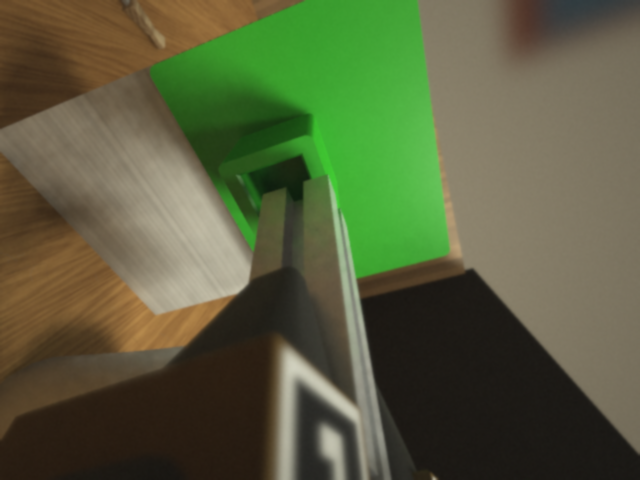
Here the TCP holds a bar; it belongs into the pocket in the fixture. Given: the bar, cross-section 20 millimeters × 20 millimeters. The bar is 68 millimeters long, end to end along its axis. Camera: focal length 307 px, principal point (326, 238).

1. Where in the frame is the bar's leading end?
(306, 210)
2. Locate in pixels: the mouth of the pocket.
(282, 195)
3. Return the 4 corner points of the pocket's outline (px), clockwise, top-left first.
(239, 176), (300, 156), (322, 212), (266, 228)
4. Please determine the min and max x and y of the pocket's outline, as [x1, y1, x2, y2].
[239, 156, 322, 228]
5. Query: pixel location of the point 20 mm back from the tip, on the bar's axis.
(307, 256)
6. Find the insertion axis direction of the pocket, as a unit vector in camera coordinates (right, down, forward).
[-0.01, -0.56, 0.83]
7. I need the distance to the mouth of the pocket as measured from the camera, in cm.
10.1 cm
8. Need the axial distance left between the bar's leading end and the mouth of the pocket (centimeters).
0.70
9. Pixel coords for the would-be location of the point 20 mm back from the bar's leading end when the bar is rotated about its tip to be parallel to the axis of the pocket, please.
(303, 249)
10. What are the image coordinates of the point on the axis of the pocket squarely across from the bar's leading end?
(280, 205)
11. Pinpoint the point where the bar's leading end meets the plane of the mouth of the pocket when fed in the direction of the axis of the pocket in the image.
(307, 200)
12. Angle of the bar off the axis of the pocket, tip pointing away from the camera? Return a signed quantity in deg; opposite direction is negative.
-7
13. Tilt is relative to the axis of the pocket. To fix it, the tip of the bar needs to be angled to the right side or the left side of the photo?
It needs to be angled to the right side.
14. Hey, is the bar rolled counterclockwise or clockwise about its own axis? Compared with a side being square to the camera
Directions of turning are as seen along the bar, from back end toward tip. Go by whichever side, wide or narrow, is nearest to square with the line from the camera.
counterclockwise
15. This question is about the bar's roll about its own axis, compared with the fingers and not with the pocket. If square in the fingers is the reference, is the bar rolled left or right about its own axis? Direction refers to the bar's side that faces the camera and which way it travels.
right
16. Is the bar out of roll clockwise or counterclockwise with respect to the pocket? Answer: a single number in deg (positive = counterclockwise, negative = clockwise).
0
